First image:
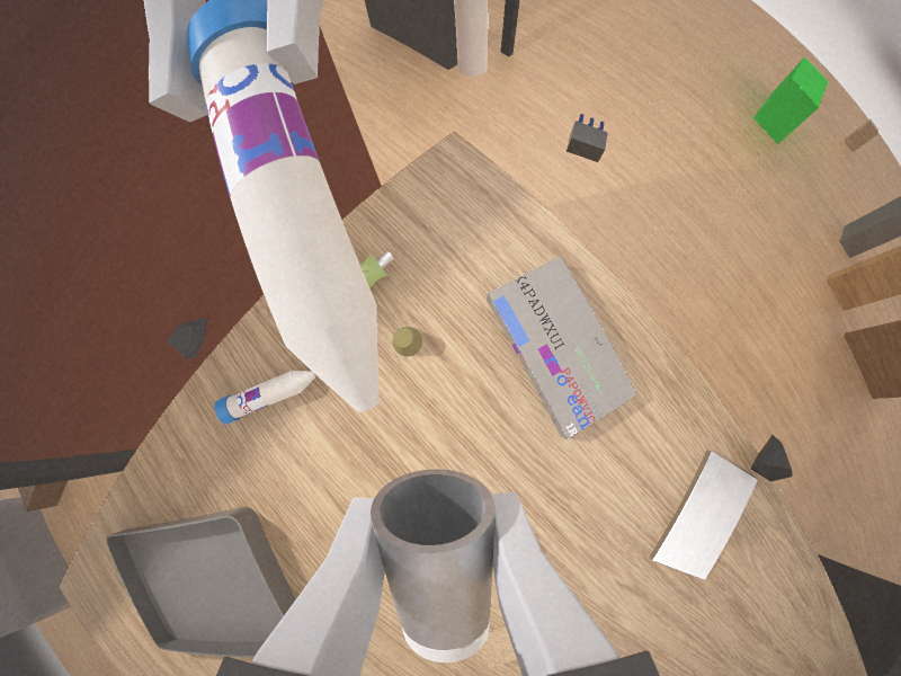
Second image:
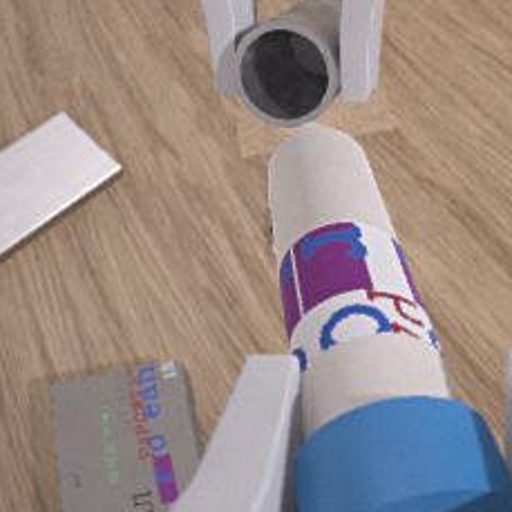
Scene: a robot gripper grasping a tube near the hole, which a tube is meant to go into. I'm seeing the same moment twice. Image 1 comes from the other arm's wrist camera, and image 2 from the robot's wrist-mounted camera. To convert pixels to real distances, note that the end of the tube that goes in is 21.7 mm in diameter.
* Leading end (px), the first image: (368, 406)
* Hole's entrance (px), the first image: (432, 506)
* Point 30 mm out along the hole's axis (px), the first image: (421, 393)
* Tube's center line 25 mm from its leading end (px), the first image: (321, 302)
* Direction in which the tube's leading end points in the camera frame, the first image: [0.38, 0.91, 0.15]
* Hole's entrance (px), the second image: (283, 75)
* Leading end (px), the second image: (308, 132)
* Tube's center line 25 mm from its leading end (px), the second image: (321, 187)
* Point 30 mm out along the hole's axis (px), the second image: (246, 106)
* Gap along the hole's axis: 23.5 mm
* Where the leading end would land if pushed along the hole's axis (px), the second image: (330, 104)
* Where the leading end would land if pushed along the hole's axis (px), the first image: (382, 487)
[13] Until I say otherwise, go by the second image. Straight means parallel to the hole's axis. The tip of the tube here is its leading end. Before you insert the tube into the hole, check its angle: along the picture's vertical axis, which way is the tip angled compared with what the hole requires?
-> Up
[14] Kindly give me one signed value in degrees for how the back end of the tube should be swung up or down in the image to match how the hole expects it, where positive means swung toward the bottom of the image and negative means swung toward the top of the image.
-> -8.6°
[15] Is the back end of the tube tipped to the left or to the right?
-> right
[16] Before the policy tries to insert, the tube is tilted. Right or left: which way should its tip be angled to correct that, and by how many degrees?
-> Right, 19.9 degrees
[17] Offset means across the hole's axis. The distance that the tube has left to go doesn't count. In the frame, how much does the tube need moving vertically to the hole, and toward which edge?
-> 7.6 mm, toward the top edge
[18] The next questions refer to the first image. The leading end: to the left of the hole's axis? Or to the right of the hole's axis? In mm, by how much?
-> Left, 11.3 mm
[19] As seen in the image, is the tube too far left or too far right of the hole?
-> Too far left
